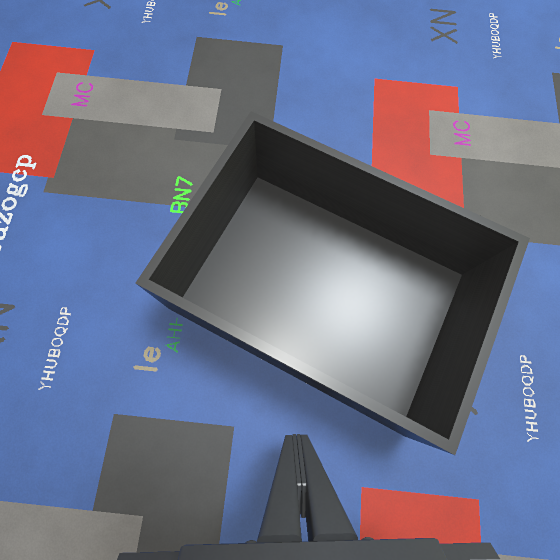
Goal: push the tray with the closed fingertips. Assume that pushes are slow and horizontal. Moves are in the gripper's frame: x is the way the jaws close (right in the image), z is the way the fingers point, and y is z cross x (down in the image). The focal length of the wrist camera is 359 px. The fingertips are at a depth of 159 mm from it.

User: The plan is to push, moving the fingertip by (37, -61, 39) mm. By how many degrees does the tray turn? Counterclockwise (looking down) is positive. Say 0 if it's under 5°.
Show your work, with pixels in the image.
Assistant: The push goes from (296, 448) to (364, 289).
In the image, it goes mostly up.
The center of mass is at (327, 281).
The push's line passes right of the center of mass.
Pushing up, right of the center of mass, turns it counterclockwise.
Answer: 25

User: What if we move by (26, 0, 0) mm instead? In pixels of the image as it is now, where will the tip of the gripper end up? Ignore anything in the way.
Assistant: (353, 447)
